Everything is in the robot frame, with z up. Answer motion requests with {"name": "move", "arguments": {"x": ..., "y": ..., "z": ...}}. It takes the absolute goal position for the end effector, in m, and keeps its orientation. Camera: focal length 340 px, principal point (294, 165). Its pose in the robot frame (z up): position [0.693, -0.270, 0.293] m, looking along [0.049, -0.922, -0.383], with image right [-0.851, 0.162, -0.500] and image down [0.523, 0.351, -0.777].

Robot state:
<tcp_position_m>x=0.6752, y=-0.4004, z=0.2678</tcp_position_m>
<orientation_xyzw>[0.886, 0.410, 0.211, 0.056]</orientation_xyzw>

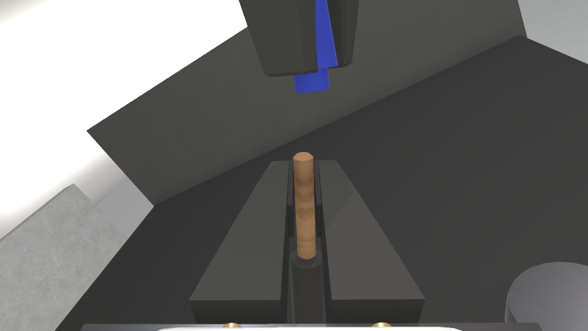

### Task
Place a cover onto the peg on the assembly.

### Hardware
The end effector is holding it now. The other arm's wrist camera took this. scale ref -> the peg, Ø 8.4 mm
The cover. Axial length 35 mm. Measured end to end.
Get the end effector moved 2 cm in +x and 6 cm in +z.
{"name": "move", "arguments": {"x": 0.6952, "y": -0.4004, "z": 0.3278}}
